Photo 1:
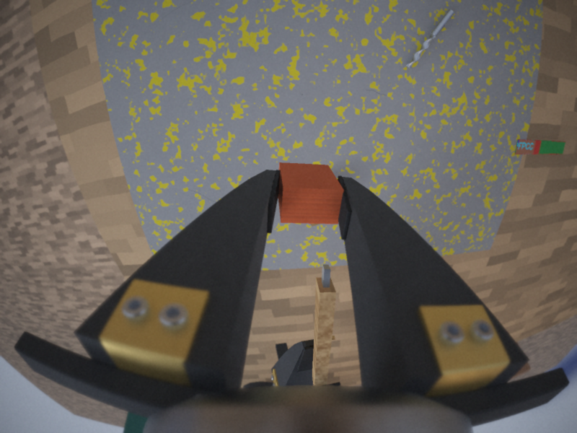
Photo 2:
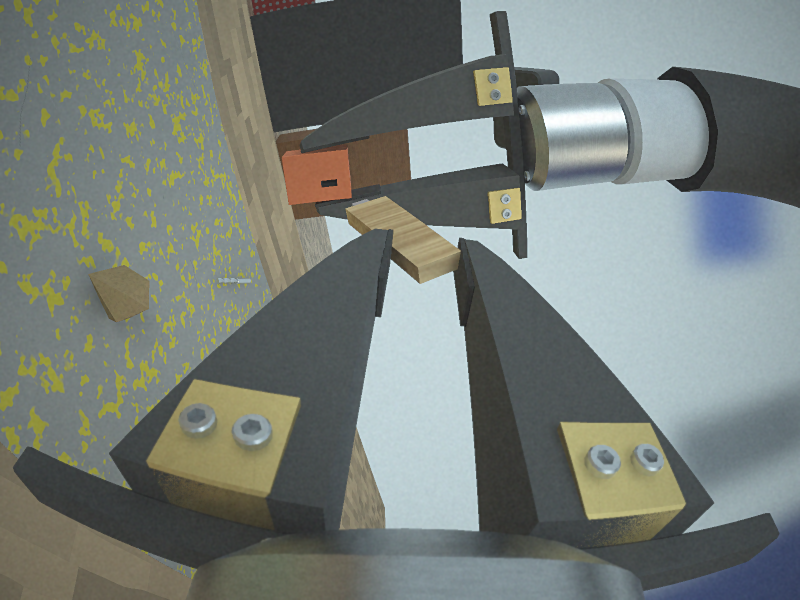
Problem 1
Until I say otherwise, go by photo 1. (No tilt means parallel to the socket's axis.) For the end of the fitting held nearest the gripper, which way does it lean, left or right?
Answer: right
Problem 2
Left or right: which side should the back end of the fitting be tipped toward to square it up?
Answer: Left
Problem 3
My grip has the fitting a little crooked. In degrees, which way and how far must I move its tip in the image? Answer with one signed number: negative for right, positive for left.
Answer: -7°
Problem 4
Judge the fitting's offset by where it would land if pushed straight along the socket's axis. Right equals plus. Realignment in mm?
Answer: -9.1 mm
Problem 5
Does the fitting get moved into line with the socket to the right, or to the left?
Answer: left
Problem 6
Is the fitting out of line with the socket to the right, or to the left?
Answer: right
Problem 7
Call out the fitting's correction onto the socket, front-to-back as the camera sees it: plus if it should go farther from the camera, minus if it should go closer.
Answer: +12.1 mm
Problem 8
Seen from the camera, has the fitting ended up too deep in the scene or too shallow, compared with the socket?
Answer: Too shallow
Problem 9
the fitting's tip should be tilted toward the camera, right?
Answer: yes
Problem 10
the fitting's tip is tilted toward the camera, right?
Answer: no
